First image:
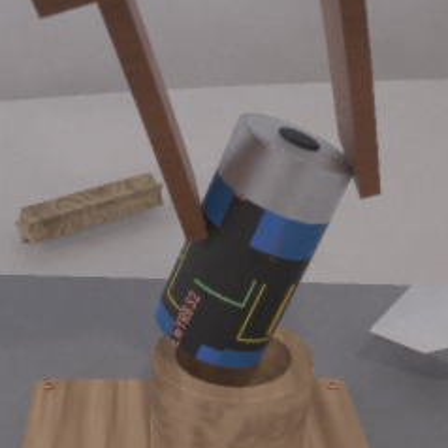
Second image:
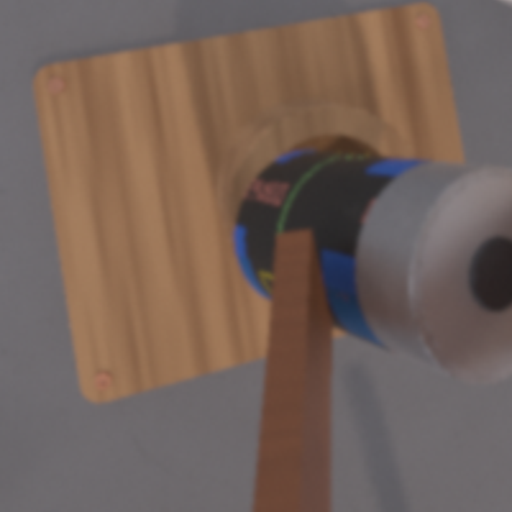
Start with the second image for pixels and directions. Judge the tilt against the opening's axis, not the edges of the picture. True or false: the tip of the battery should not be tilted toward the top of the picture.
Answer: False

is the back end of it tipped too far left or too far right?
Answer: right

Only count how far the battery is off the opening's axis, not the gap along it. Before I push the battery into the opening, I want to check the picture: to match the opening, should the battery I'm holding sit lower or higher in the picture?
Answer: higher

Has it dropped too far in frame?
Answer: Yes

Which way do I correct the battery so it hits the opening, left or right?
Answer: right

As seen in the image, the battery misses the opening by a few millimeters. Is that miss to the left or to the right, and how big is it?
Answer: To the left, 7 mm

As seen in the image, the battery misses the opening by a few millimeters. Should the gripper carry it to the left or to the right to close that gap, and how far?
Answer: To the right, 7 mm
